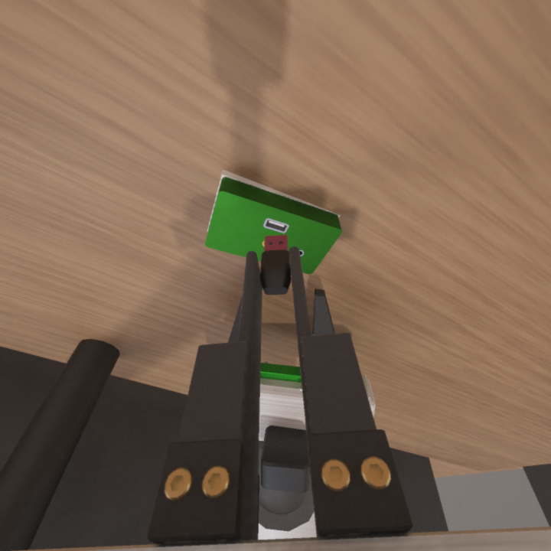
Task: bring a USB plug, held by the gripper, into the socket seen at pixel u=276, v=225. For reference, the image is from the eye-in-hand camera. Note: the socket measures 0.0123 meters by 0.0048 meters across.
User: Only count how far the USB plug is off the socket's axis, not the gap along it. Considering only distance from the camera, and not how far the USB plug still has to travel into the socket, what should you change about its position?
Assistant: Move it farther from the camera
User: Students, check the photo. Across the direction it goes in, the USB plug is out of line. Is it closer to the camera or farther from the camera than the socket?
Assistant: Closer
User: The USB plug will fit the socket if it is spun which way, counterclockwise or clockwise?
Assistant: clockwise
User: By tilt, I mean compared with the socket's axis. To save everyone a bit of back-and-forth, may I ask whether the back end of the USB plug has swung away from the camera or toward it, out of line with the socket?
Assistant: Away
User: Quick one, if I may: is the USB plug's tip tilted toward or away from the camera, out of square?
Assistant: Toward
